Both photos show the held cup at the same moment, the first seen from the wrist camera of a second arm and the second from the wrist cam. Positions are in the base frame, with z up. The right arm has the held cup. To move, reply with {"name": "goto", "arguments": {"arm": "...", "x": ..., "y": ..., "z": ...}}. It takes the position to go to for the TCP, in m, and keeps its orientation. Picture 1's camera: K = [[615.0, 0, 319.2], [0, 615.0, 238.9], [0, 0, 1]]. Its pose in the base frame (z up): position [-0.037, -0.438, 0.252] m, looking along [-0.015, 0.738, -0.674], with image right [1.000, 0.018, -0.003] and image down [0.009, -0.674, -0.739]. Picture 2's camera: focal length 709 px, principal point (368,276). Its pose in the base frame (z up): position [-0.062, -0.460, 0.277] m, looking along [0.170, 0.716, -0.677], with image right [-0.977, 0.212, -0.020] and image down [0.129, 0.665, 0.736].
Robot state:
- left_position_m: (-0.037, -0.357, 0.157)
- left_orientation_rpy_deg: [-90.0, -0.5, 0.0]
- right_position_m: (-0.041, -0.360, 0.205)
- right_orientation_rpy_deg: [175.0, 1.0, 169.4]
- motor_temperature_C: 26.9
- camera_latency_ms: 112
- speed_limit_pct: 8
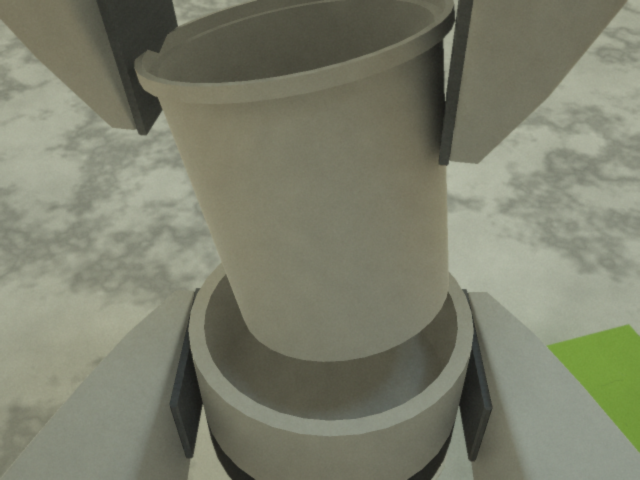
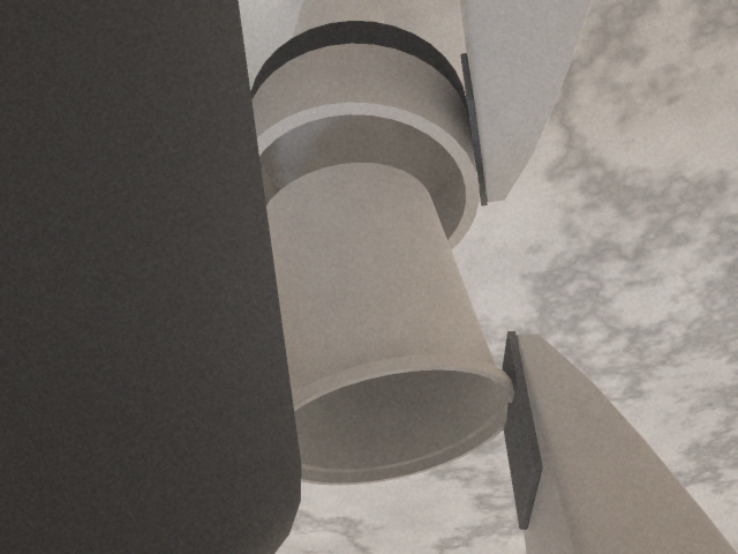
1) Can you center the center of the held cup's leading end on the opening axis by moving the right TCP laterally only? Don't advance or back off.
{"name": "goto", "arguments": {"arm": "right", "x": -0.043, "y": -0.361, "z": 0.205}}
